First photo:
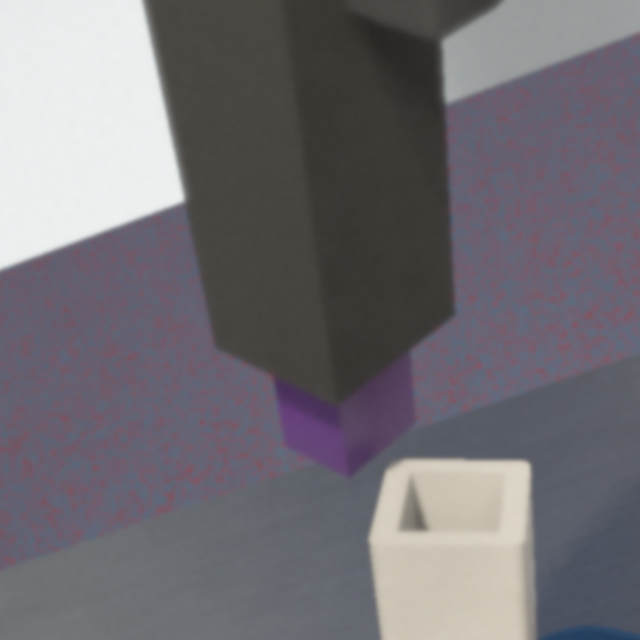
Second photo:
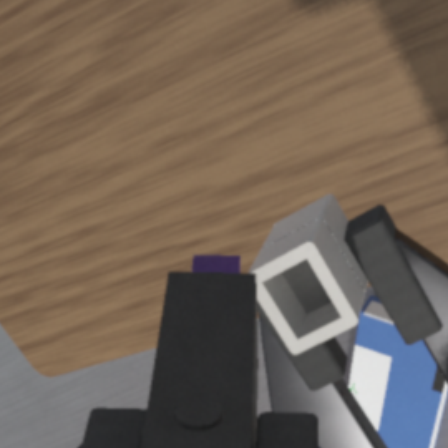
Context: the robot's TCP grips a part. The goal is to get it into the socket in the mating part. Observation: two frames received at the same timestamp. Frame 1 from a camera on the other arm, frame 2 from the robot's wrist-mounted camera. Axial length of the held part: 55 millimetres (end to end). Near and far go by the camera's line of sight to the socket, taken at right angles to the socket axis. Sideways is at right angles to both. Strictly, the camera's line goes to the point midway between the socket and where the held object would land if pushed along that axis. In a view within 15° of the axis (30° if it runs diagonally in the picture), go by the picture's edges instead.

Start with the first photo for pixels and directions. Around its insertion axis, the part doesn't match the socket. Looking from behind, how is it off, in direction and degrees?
Clockwise by 33°
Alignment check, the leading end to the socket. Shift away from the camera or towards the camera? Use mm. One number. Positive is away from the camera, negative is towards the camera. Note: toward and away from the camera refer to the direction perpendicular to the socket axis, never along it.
-9.1
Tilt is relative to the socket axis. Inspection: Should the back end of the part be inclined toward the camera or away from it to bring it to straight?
The back end should be inclined 13° away from the camera.
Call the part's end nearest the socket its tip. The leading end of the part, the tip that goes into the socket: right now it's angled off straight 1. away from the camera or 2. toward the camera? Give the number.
1
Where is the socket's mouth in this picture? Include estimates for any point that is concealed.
[453, 500]
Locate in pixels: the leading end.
[351, 437]
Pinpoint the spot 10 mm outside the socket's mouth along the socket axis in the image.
[443, 373]
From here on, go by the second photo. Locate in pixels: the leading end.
[218, 281]
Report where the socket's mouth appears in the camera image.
[302, 300]
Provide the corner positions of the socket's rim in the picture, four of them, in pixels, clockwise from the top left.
[261, 282], [306, 258], [342, 317], [297, 339]
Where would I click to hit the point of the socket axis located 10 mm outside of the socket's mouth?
[291, 327]
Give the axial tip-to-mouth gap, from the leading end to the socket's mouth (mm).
1.2 mm
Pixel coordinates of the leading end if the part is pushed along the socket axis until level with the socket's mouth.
[220, 278]
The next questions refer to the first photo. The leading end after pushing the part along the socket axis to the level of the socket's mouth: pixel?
[353, 452]
